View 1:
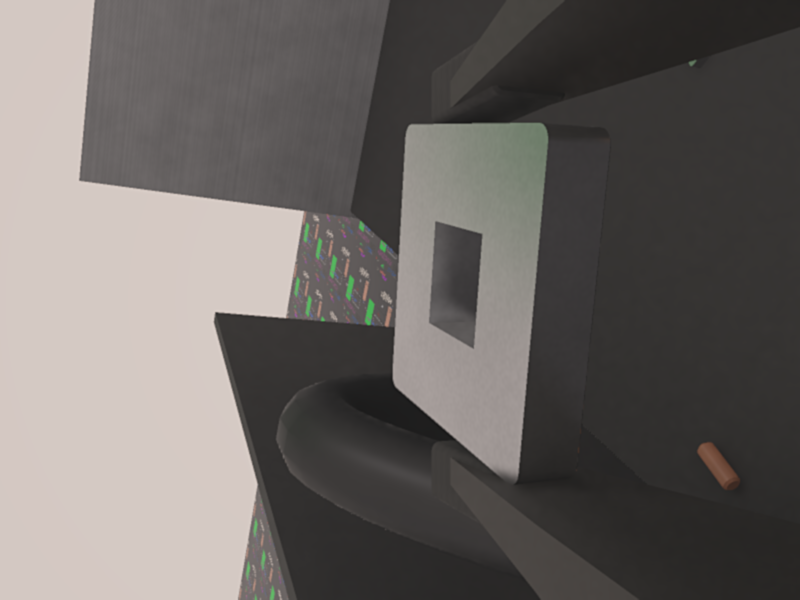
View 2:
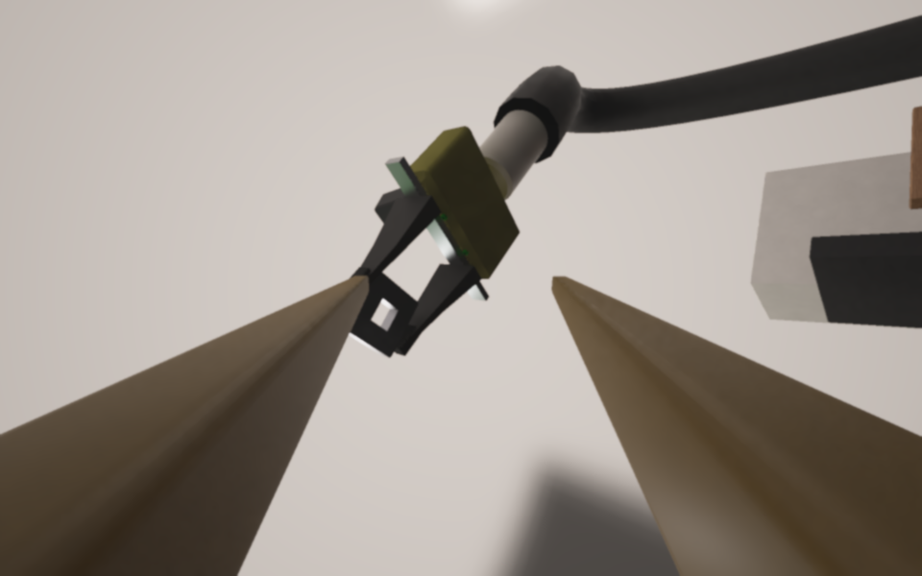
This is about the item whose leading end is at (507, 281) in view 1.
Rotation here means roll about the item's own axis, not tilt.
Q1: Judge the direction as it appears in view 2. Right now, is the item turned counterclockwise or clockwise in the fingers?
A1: counterclockwise
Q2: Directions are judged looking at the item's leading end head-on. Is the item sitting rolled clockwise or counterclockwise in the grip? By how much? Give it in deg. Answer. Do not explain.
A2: counterclockwise, 12°
